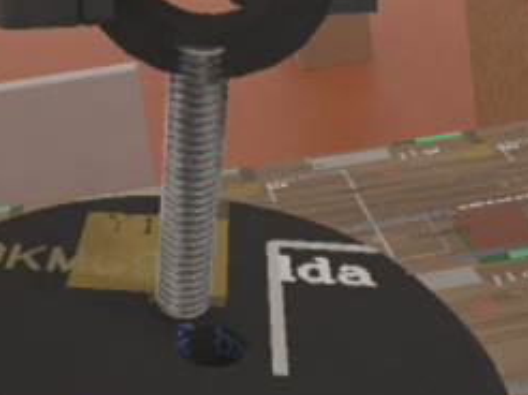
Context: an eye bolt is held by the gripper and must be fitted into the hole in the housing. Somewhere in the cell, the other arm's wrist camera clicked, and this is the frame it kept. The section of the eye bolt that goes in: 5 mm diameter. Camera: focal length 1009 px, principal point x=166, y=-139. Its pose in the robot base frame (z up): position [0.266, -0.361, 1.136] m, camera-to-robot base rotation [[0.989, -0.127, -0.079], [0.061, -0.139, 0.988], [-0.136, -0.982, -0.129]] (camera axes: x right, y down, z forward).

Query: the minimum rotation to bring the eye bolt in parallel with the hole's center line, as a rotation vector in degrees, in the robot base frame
[-15, -2, 2]
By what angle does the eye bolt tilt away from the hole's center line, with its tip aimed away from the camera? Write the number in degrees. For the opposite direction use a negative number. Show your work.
If it were straight, the eye bolt would be seen about 58° from end-on
It's seen about 43° from end-on
Its back end leans 58 - 43 = 15° nearer to the camera, so its tip points further from the camera
=> 15
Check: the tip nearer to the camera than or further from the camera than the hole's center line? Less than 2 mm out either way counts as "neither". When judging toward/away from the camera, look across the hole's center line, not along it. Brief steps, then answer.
Tip at x=182, y=298, hole at x=210, y=342
Gap along the axis ≈ 1.0 mm
Pushed straight in, it lands at x=182, y=308
Its miss has a component of 32.4 px further from the camera
Scale that way ≈ 6.83 px/mm
Offset = 32.4 / 6.83 = 4.7 mm
=> further
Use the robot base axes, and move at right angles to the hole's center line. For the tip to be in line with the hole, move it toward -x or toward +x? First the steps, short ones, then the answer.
Move to the right ≈ 2.5 mm, along [0.99, 0.01, -0.16]
Move further from the camera ≈ -4.7 mm, along [-0.01, 1.00, 0.01]
x: 2.5 × 0.99 + -4.7 × -0.01 = 2.5 mm
=> +x
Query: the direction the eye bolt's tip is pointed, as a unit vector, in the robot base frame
[-0.19, 0.27, -0.94]
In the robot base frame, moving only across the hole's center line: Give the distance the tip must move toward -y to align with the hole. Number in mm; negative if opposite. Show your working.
Move to the right ≈ 2.5 mm, along [0.99, 0.01, -0.16]
Move further from the camera ≈ -4.7 mm, along [-0.01, 1.00, 0.01]
y: 2.5 × 0.01 + -4.7 × 1.0 = -4.7 mm
=> 4.7
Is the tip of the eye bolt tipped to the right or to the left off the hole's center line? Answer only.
left
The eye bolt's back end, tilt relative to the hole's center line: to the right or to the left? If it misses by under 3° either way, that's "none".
none
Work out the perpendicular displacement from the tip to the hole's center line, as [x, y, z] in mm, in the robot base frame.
[2.6, -4.7, -0.5]
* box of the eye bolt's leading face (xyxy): [156, 277, 209, 320]
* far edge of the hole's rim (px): x=210, y=321
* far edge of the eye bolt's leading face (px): x=184, y=277
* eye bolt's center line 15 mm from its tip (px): x=192, y=167
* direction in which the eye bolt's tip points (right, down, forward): [-0.05, 0.91, 0.41]
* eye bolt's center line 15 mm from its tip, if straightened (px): x=187, y=141
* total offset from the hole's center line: 5.4 mm
